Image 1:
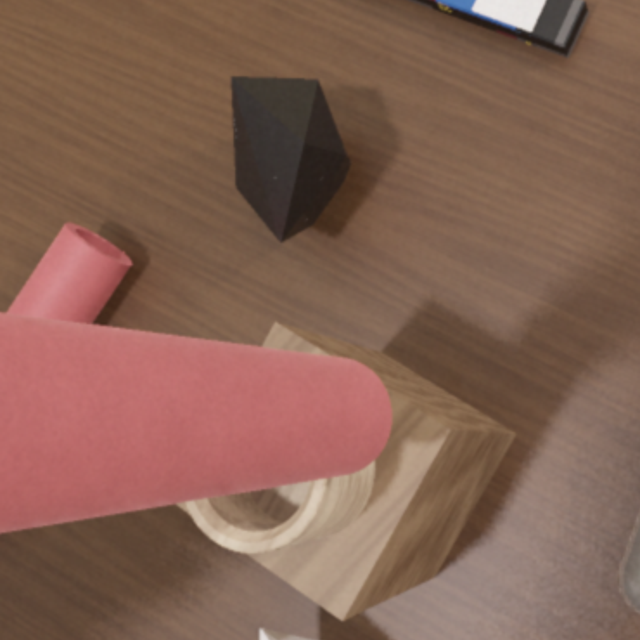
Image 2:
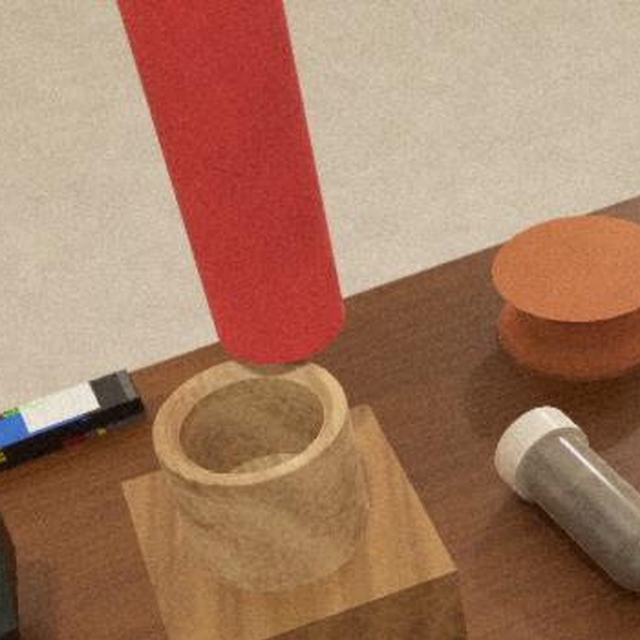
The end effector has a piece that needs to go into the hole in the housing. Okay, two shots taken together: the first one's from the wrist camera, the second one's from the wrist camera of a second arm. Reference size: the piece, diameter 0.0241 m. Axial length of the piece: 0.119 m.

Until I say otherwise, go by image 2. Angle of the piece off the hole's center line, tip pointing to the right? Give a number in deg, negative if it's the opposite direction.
0
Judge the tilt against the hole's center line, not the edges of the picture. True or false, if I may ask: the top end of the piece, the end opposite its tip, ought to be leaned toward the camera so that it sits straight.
False
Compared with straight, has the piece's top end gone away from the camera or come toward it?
Toward
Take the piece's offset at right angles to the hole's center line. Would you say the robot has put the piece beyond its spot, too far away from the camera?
Yes
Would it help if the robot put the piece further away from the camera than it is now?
No
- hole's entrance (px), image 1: (250, 471)
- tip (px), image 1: (336, 416)
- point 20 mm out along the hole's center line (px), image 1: (198, 474)
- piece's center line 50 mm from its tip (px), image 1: (192, 419)
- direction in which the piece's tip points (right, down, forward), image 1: [0.28, 0.01, 0.96]
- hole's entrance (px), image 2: (249, 415)
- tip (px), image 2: (281, 321)
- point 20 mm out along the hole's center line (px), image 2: (222, 324)
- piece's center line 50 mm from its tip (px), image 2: (219, 74)
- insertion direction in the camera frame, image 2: [0.06, 0.68, 0.73]
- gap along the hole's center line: 3 mm
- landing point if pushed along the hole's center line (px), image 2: (283, 332)
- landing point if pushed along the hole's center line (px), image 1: (342, 417)
